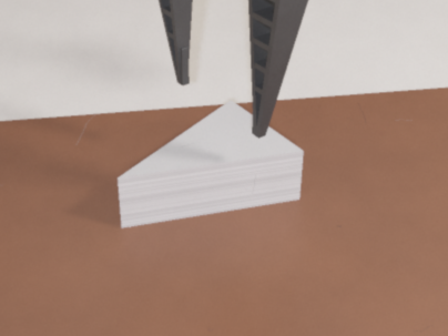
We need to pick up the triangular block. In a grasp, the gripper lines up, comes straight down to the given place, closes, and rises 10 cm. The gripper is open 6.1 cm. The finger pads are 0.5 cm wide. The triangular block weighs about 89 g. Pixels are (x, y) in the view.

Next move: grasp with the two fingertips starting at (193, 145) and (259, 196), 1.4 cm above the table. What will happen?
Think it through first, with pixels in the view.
Way in: clear.
The fingers overlap it by 1.8 cm from their tips.
Width at the pads: 4.5 cm
Once gripped, the pads press on it about 20° from head-on.
Weight: about 89 g
Center of mass: (219, 165), 0.1 cm horizontally from the middle of where it's gripped
The pads can hold that.
Answer: It's held firmly, and lifts cleanly.
